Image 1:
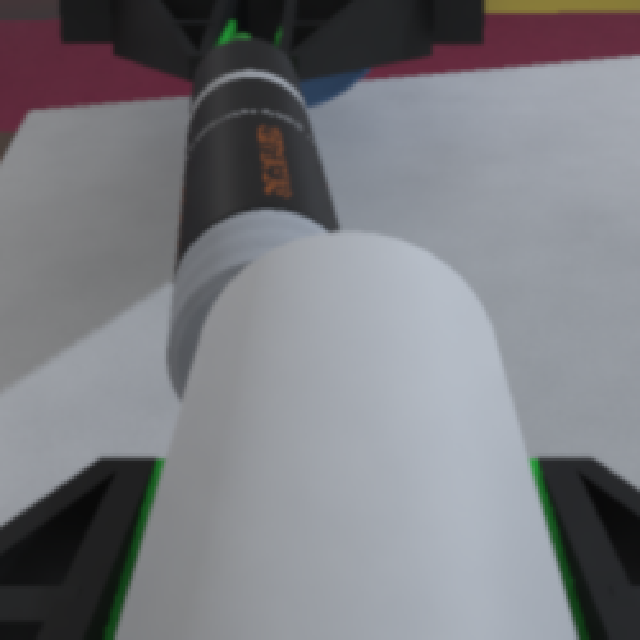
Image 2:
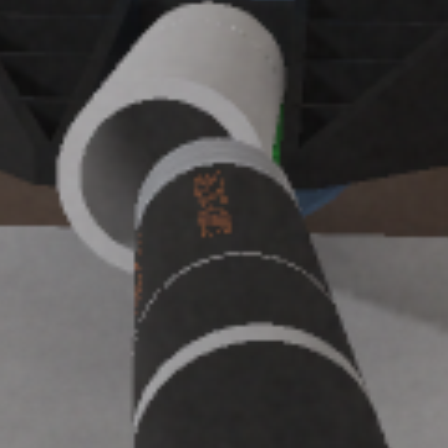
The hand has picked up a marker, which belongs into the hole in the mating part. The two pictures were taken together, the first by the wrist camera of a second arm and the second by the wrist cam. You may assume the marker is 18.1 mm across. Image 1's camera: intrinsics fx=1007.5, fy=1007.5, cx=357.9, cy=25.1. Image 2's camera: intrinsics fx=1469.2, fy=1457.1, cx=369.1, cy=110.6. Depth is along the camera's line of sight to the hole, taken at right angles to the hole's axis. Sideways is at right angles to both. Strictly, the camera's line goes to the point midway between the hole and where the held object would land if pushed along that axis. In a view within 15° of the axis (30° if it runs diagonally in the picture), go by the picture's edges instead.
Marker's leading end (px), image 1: (270, 358)
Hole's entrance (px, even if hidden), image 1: (347, 372)
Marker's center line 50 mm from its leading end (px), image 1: (252, 162)
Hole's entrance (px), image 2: (162, 178)
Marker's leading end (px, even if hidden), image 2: (216, 212)
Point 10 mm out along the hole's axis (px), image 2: (152, 201)
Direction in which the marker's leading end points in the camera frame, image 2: [-0.15, -0.21, 0.97]
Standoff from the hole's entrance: 6.0 mm
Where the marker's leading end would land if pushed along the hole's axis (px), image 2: (220, 198)
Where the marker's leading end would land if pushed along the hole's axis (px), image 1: (264, 397)

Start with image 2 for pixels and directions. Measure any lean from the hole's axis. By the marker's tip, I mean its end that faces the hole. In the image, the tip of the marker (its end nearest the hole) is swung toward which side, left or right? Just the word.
left

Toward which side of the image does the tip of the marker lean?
Left

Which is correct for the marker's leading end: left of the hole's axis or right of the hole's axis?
Right

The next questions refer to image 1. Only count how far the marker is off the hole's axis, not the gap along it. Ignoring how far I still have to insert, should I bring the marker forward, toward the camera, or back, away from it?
I should bring it forward.

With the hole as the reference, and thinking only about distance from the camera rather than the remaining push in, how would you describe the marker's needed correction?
Closer to the camera
